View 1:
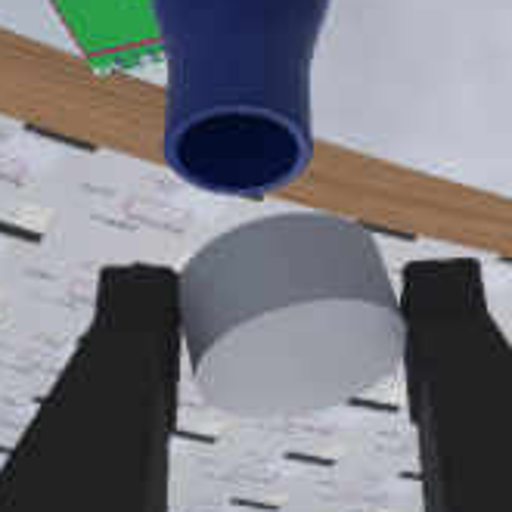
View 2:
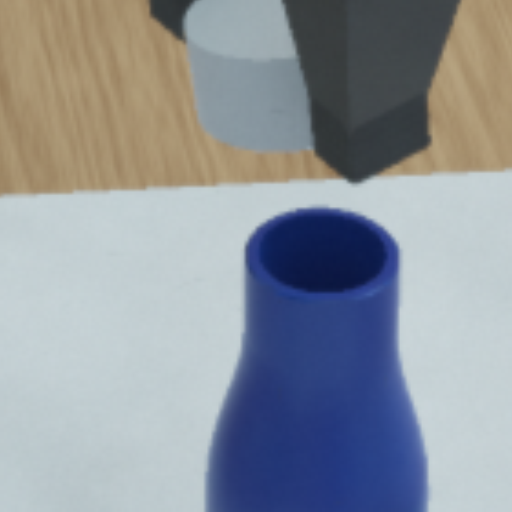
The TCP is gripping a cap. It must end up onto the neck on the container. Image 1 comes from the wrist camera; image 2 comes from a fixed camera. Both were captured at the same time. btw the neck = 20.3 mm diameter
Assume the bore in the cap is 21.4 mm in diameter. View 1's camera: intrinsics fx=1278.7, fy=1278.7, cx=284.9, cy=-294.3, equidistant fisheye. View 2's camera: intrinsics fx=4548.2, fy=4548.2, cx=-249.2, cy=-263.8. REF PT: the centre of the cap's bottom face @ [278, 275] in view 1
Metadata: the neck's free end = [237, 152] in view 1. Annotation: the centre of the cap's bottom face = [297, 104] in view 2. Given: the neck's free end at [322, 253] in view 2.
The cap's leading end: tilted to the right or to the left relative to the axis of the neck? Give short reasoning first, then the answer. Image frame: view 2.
Leading end at [297, 104]
10 mm back along its center line: [287, 35]
If it were straight, that would be at [298, 41]
The difference has a component of 11.5 px to the left
At about 7.9 px/mm, that's 11.5 / 7.9 = 1.5 mm
Its back end leans asin(1.5 / 10) = 9° that way, so its leading end points to the right
Final answer: right
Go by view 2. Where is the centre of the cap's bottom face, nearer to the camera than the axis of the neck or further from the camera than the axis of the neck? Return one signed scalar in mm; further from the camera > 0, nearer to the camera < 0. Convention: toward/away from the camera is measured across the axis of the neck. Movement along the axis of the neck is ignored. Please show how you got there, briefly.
View 2: leading end at [297, 104], neck at [322, 253]
View 1: leading end at [278, 275], neck at [237, 152]
Let g be the gap along the axis, d the offset away from view 2's camera, and s the offset to the right in view 2
s ≈ -3.6 mm
In view 2 it looks 18.8 mm out along the axis: 0.79 g + 0.62 d = 18.8
In view 1 it looks 5.2 mm across the axis (right is positive): 0.83 d - 0.56 s = 5.2
Solving: g = 20.8 mm, d = 3.8 mm
Final answer: 3.8
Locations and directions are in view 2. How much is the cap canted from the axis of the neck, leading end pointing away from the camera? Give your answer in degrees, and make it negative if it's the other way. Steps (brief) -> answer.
Leading end at [297, 104]
10 mm back along its center line: [287, 35]
If it were straight, that would be at [298, 41]
The difference has a component of 6.7 px further from the camera
At about 4.57 px/mm, that's 6.7 / 4.57 = 1.5 mm
Its back end leans asin(1.5 / 10) = 9° that way, so its leading end points nearer to the camera
Final answer: -9
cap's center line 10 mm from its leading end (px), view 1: [296, 340]
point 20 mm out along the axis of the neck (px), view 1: [236, 272]
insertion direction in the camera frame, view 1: [-0.02, -0.51, 0.86]
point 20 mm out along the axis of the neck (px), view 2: [325, 129]
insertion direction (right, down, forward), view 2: [0.05, 0.85, 0.53]
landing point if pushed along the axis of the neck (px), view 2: [294, 233]
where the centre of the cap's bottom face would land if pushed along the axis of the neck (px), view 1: [276, 148]
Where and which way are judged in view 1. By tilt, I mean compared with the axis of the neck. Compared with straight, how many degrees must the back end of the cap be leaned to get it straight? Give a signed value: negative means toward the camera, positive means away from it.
+2°
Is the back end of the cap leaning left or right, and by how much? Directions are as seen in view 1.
Right, 12°
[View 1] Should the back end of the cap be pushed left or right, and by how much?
Left, 12°
